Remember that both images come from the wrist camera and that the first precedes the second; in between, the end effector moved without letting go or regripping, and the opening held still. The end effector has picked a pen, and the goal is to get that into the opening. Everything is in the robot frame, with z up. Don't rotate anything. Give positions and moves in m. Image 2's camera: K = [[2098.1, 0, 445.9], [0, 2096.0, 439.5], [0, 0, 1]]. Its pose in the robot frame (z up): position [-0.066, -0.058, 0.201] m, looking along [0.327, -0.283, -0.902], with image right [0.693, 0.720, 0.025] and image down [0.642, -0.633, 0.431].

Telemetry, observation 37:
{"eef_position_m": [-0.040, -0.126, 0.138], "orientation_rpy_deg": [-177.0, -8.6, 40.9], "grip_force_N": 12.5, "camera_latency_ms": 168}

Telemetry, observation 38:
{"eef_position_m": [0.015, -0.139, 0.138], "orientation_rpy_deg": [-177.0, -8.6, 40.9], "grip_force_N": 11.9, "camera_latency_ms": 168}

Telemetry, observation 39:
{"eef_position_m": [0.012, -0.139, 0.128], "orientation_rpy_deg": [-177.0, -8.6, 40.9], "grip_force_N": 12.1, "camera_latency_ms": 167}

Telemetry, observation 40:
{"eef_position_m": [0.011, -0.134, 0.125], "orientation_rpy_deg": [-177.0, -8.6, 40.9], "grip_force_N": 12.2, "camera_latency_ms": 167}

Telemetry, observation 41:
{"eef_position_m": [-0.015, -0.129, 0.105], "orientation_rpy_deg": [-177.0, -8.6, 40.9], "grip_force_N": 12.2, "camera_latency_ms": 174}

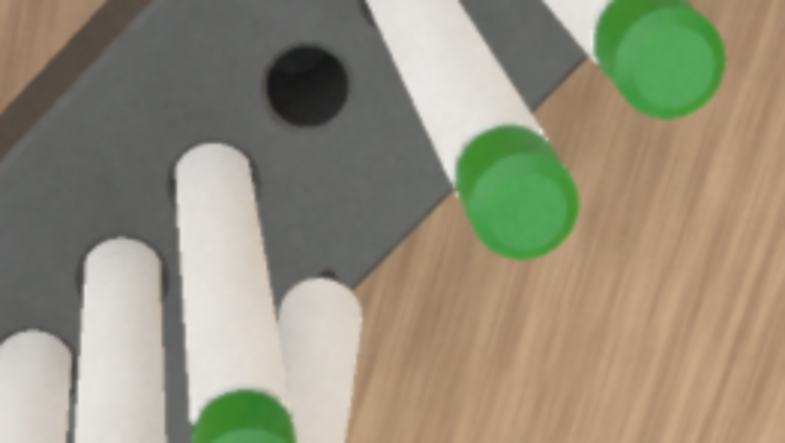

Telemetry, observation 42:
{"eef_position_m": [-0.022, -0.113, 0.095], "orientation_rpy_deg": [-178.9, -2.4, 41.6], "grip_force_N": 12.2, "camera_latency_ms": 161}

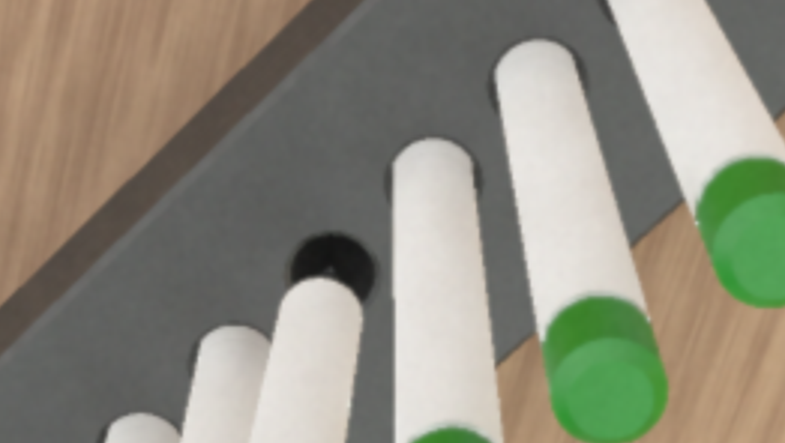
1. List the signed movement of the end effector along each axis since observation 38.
[-0.037, 0.026, -0.043]
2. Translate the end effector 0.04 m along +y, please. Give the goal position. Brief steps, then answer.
Now at [-0.022, -0.113, 0.095]
Move by [0.000, 0.040, 0.000]
x: -0.022 + 0.000 = -0.022
y: -0.113 + 0.040 = -0.073
z: 0.095 + 0.000 = 0.095
So: [-0.022, -0.073, 0.095]
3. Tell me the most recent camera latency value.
161 ms
